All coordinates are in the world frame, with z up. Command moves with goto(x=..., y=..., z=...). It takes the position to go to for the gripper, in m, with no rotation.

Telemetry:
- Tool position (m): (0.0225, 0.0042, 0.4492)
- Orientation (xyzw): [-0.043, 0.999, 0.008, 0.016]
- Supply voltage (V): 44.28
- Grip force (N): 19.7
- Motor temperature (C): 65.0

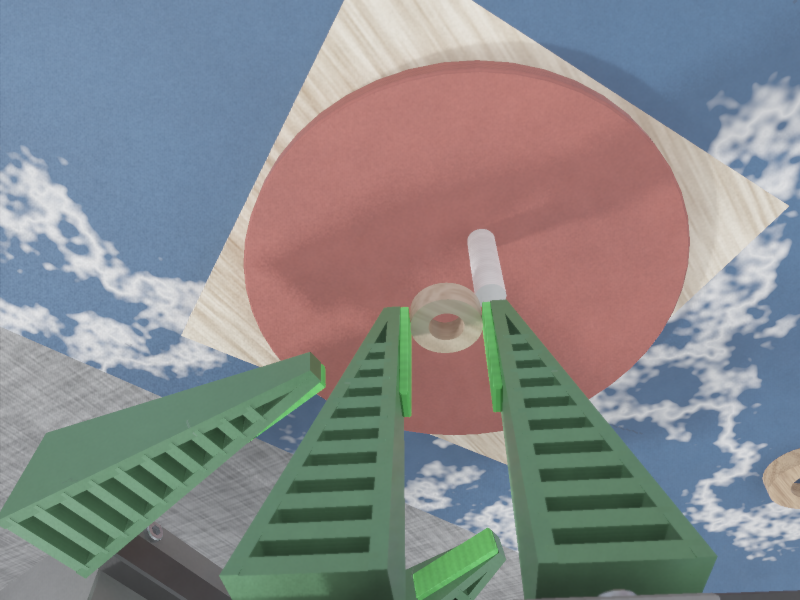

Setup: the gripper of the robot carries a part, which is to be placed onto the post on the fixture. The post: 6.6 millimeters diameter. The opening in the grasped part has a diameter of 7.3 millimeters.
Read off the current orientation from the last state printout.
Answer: [-0.043, 0.999, 0.008, 0.016]
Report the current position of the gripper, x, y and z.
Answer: (0.0225, 0.0042, 0.4492)
